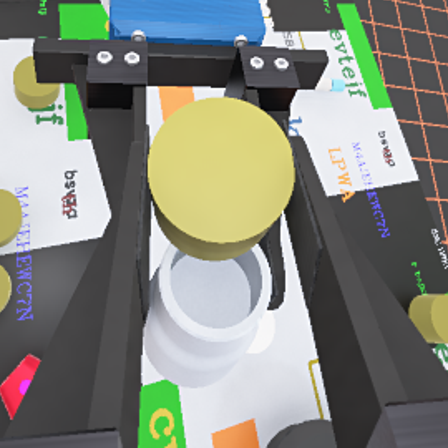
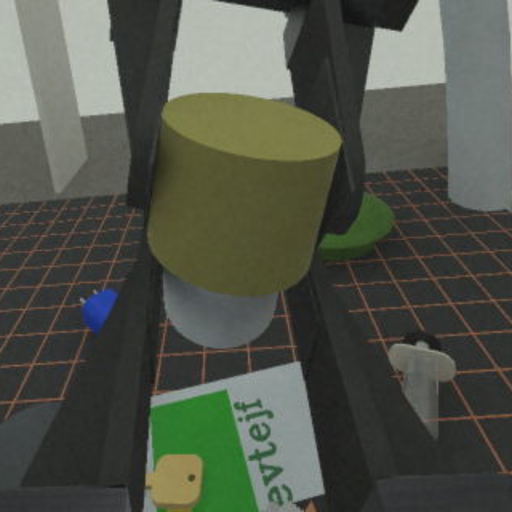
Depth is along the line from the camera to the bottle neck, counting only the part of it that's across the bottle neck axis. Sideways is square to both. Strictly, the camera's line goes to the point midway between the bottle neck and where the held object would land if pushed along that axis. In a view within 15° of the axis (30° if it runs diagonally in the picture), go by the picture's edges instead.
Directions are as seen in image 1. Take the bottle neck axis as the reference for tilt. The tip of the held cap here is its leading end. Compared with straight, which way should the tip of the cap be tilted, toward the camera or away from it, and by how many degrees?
Toward the camera, 14°
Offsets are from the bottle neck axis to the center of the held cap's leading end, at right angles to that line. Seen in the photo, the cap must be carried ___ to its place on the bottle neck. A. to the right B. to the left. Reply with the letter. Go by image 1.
A
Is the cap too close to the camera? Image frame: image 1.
No.
